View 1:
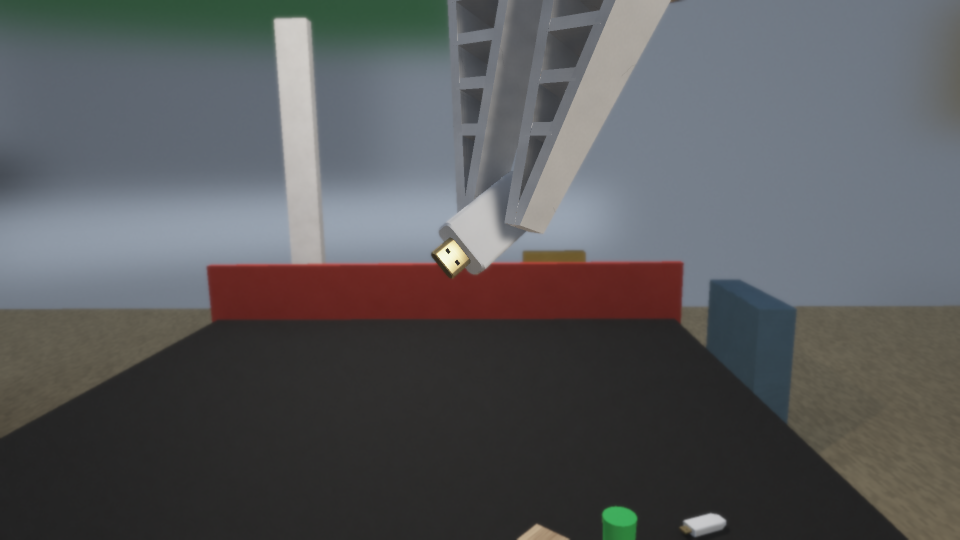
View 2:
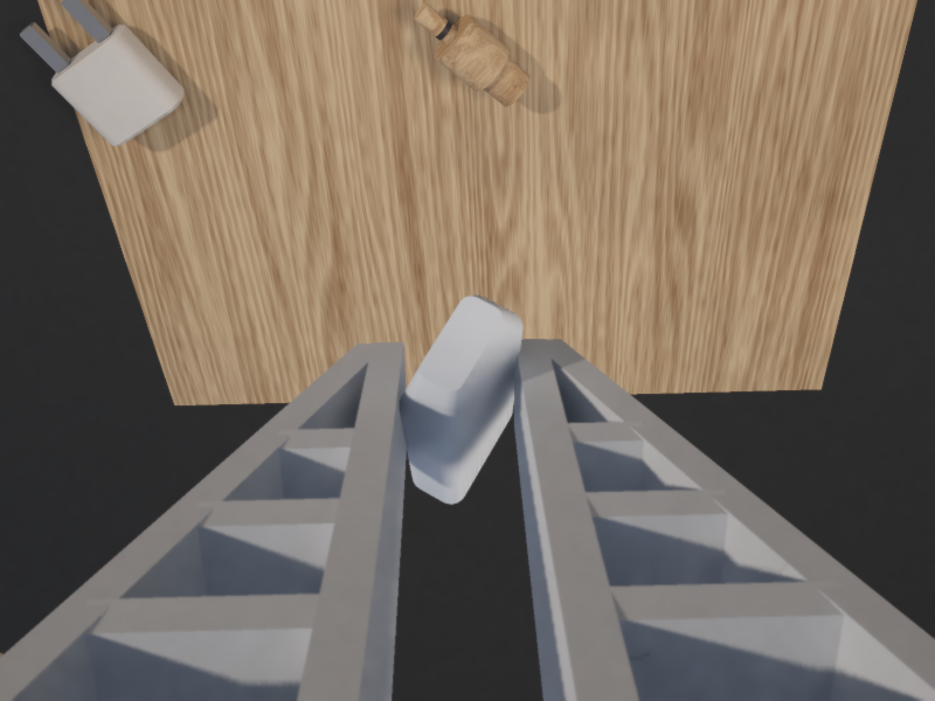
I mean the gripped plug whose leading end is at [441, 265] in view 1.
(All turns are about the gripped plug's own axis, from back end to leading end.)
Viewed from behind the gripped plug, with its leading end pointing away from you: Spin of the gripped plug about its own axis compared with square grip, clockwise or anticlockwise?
Clockwise
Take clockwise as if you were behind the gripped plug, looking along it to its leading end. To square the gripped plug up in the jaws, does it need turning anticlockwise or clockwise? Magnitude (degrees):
31° anticlockwise
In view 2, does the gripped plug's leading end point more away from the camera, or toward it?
Away
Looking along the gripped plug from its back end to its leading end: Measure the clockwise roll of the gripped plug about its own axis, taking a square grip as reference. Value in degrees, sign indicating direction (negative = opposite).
31
